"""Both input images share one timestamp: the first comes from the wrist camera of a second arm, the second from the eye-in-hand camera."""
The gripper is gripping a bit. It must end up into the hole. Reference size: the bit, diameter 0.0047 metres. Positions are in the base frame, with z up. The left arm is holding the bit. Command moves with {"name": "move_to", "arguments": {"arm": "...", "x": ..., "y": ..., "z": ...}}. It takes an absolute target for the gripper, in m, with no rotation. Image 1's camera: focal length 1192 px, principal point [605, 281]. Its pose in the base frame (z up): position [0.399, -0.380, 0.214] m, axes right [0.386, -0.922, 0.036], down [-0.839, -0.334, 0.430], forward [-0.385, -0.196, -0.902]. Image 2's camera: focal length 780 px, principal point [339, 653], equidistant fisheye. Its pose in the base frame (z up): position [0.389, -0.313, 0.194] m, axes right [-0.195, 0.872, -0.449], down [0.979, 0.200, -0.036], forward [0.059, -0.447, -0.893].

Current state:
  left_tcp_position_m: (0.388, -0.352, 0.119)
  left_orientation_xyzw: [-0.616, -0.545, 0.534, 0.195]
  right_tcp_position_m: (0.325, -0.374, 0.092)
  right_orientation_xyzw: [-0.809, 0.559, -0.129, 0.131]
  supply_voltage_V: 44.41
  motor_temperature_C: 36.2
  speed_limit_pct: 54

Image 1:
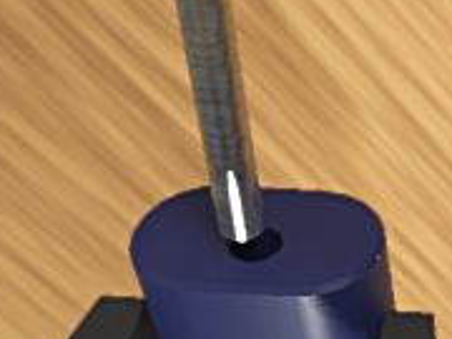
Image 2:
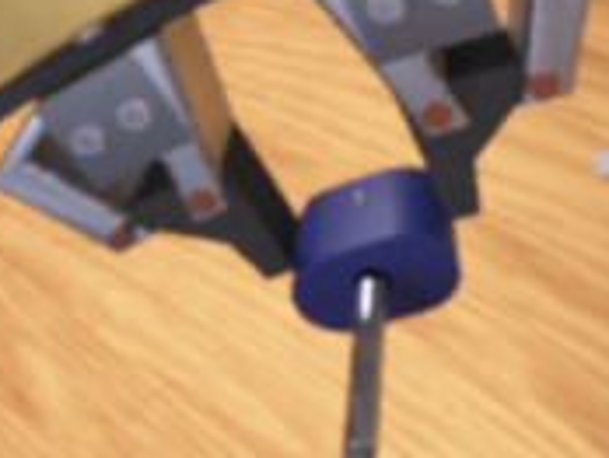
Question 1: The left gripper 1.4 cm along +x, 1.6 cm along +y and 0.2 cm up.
{"name": "move_to", "arguments": {"arm": "left", "x": 0.402, "y": -0.336, "z": 0.121}}
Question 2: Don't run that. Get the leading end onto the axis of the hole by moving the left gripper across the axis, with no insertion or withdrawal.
{"name": "move_to", "arguments": {"arm": "left", "x": 0.389, "y": -0.352, "z": 0.118}}
